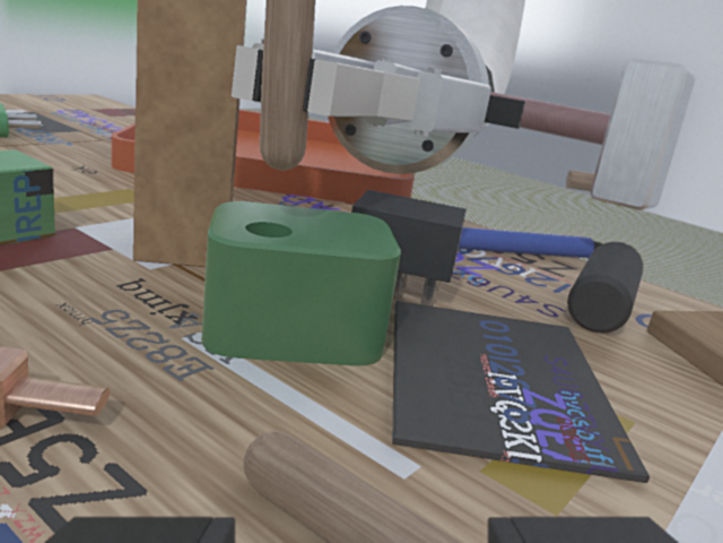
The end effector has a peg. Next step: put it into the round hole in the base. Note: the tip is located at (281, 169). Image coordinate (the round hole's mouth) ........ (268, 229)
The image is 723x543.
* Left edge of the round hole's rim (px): (245, 227)
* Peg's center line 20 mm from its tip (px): (285, 93)
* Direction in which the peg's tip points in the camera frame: [-0.10, 0.93, 0.36]
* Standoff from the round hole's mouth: 16.3 mm
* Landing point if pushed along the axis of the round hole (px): (275, 226)
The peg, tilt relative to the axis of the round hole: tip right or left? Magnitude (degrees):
2.4° right
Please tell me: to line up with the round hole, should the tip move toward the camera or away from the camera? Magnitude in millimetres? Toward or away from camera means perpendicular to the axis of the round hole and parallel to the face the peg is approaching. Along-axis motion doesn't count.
3.6 mm toward
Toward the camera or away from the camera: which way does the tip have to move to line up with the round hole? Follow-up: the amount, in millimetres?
3.6 mm toward
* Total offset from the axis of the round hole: 4.1 mm
